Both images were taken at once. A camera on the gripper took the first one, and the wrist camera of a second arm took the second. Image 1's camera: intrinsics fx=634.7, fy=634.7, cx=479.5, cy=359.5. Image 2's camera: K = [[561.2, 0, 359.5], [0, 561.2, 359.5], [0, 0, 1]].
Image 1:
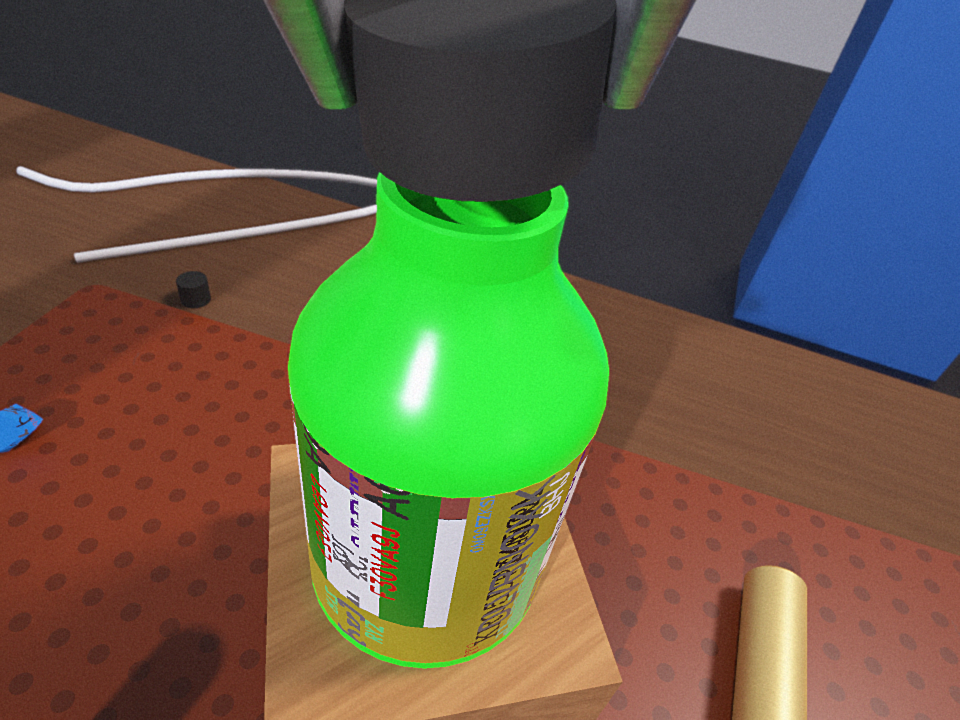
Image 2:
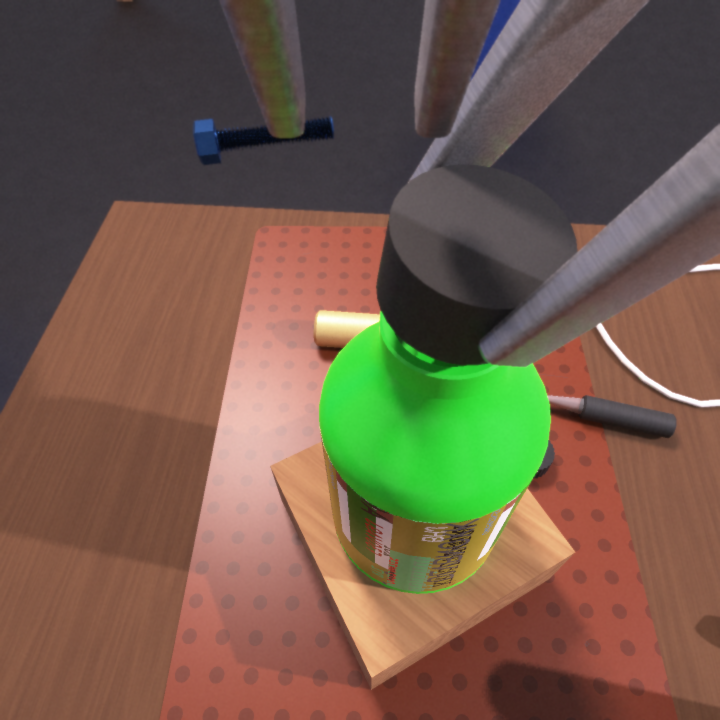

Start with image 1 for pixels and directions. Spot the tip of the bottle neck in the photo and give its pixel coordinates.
(474,184)
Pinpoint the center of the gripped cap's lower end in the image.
(479,138)
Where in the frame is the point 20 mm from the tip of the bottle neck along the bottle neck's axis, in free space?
(487,79)
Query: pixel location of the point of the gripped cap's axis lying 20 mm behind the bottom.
(479,20)
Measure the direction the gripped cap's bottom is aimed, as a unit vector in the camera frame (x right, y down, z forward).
[0.00, 0.68, 0.73]
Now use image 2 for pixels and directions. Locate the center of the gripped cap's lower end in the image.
(457,294)
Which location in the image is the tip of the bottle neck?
(448,320)
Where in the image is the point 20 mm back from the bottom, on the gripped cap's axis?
(479,241)
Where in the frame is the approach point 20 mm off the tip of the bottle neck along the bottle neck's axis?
(458,267)
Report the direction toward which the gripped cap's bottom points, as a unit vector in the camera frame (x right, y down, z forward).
[-0.09, 0.50, 0.86]
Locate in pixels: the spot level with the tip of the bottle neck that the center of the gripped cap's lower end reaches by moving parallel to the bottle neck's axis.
(452,319)
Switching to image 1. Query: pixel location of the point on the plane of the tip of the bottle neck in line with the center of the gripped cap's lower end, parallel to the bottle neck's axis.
(473,187)
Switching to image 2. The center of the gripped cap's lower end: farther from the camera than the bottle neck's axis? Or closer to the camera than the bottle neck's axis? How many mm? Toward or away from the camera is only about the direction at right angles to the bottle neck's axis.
Farther, 0.5 mm
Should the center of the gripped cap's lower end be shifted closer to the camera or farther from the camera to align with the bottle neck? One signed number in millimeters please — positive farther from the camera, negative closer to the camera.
-0.5
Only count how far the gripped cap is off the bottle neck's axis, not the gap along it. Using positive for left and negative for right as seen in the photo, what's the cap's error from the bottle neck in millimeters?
-1.1 mm
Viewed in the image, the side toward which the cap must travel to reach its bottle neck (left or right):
Left
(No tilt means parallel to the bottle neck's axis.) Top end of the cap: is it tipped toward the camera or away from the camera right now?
toward
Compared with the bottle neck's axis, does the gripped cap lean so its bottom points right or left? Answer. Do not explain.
Left
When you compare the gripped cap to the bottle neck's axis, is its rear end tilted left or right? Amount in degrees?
Right, 7 deg
